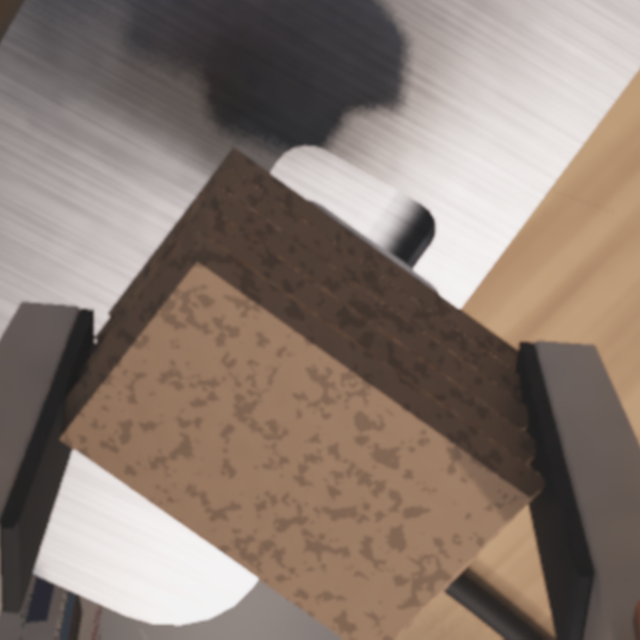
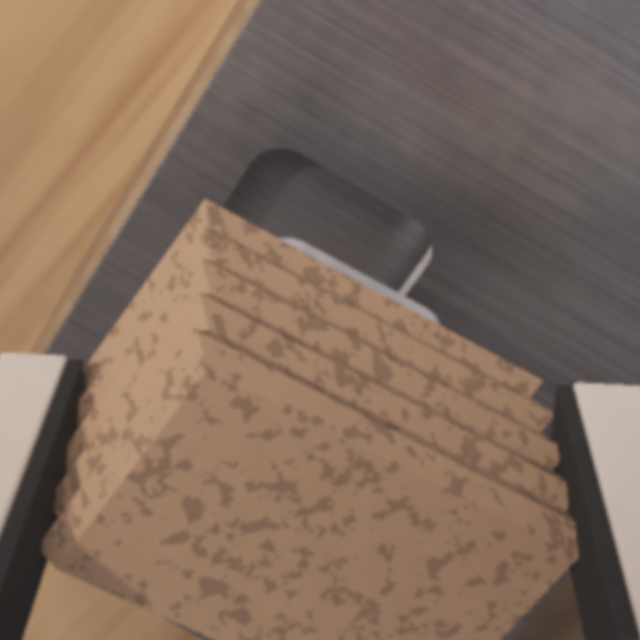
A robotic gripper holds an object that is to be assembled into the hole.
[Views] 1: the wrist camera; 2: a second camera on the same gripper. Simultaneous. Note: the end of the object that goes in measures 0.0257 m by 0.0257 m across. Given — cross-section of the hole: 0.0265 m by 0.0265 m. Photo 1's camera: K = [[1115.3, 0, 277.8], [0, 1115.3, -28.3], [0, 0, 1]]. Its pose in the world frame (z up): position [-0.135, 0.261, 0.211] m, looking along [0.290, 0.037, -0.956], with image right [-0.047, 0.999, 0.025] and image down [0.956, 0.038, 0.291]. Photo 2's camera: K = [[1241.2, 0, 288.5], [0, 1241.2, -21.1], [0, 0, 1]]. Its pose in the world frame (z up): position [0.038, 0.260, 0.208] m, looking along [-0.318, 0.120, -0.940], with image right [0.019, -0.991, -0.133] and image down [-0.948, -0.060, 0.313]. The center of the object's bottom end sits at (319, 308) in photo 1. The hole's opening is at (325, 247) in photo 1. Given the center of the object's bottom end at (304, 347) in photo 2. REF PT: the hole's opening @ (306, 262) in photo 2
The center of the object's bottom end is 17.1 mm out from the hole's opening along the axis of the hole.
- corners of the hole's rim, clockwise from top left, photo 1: (295, 134), (450, 219), (352, 353), (201, 275)
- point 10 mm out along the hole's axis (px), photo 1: (329, 285)
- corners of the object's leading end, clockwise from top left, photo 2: (273, 226), (447, 319), (332, 459), (163, 375)
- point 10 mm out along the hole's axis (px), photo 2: (296, 304)
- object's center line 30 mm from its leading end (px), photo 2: (318, 547)
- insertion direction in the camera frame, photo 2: [0.13, -0.31, 0.94]
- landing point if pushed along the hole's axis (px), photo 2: (320, 270)
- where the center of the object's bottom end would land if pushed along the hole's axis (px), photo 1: (312, 240)
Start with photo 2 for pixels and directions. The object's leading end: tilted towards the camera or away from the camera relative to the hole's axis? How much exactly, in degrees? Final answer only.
towards, 1 degree
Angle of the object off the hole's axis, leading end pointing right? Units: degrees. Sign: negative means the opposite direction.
-10
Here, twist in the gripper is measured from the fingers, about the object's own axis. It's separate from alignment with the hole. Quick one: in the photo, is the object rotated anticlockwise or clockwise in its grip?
It's rotated clockwise in its grip.
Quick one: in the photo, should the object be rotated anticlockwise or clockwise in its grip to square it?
It should be rotated anticlockwise in its grip.
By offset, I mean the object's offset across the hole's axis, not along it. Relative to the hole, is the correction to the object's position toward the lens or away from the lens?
Toward the lens
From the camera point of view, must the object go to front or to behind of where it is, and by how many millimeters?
To front, 1 mm
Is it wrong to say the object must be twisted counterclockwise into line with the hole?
No
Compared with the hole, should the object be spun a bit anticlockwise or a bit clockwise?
anticlockwise
